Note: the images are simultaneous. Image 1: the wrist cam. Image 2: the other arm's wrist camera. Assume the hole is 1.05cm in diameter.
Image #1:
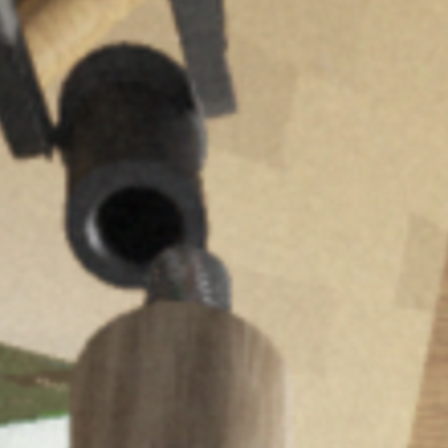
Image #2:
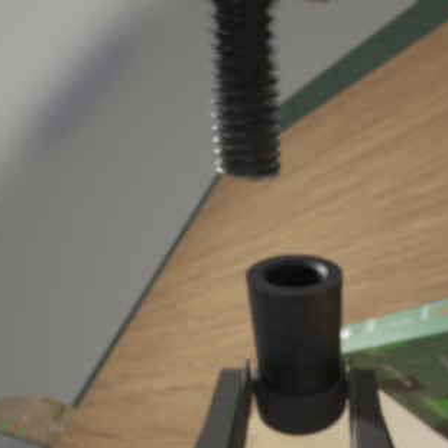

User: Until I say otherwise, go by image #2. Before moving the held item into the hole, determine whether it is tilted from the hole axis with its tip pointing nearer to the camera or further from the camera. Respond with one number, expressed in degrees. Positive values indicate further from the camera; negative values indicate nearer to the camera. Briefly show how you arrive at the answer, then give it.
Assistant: Tip at (249, 172)
20 mm back along its center line: (242, 6)
If it were straight, that would be at (230, 5)
The difference has a component of 0.6 px nearer to the camera
At about 0.79 px/mm, that's 0.6 / 0.79 = 0.8 mm
Its tail end leans asin(0.8 / 20) = 2° that way, so its tip points further from the camera
=> 2

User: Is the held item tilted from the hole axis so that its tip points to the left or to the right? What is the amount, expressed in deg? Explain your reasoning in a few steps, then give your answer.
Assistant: Tip at (249, 172)
20 mm back along its center line: (242, 6)
If it were straight, that would be at (230, 5)
The difference has a component of 12.0 px to the right
At about 8.24 px/mm, that's 12.0 / 8.24 = 1.5 mm
Its tail end leans asin(1.5 / 20) = 4° that way, so its tip points to the left
=> left, 4°

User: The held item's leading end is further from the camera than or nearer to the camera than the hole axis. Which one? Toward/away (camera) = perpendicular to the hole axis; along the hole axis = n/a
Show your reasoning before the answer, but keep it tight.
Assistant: Image #2: tip at (249, 172), hole at (295, 272)
Image #1: tip at (189, 282), hole at (137, 229)
Let g be the gap along the axis, d the offset away from image #2's camera, and s the offset to the right in image #2
s ≈ -6.2 mm
In image #2 it looks 15.6 mm out along the axis: 0.91 g + 0.42 d + 0.02 s = 15.6
In image #1 it looks 5.8 mm out along the axis: 0.48 g + 0.82 d + 0.32 s = 5.8
Solving: g = 17.7 mm, d = -0.9 mm
=> nearer
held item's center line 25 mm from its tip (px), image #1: (182, 416)
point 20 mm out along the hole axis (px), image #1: (141, 317)
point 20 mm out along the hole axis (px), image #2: (288, 155)
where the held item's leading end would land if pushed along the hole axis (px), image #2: (260, 276)
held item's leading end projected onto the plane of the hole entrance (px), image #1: (181, 207)
